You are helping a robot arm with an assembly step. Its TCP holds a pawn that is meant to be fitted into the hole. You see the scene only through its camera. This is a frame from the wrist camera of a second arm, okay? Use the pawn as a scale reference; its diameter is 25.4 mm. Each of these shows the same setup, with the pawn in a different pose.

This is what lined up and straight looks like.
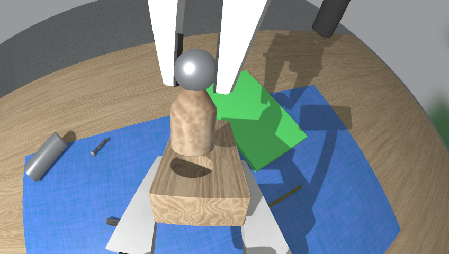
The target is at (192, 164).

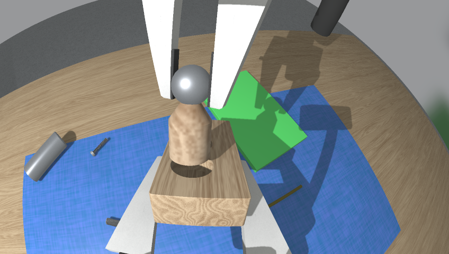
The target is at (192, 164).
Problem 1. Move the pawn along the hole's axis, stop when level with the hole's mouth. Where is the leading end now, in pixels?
(189, 161)

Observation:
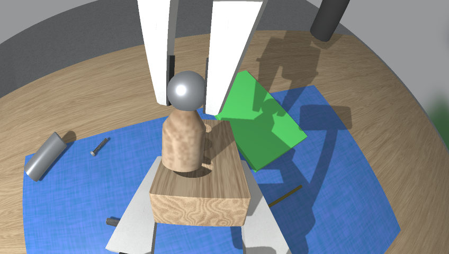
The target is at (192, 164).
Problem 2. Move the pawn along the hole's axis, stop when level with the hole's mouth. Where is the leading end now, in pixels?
(182, 163)

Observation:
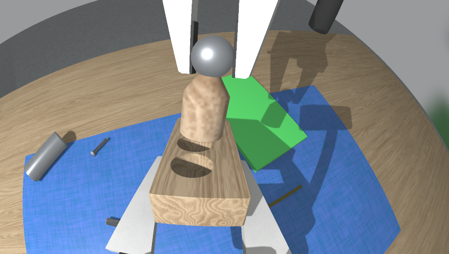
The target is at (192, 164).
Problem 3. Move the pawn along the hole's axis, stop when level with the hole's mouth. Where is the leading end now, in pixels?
(199, 162)

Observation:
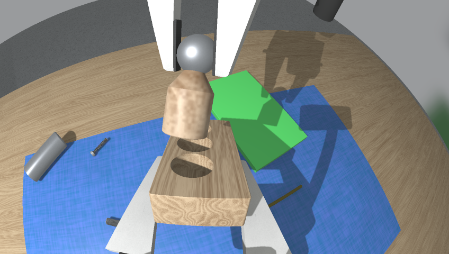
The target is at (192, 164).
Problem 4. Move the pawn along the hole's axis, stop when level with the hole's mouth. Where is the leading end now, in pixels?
(184, 167)

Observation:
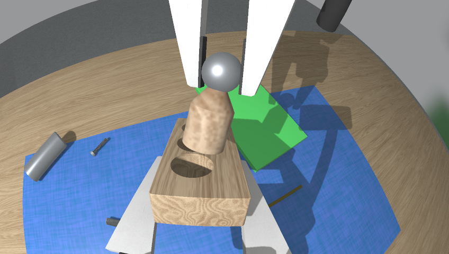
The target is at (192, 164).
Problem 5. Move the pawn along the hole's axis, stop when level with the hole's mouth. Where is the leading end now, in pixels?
(202, 163)

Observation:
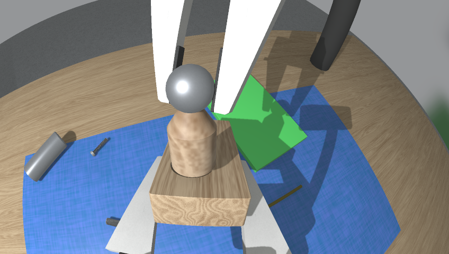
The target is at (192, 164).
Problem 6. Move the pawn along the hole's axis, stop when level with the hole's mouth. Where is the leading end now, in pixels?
(193, 171)

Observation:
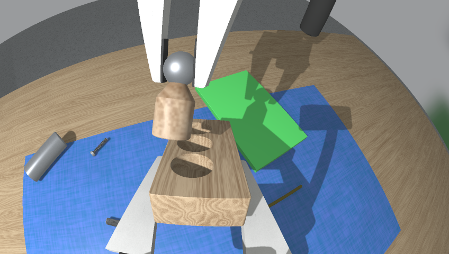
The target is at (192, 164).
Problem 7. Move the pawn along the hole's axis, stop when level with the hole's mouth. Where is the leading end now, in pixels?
(171, 154)
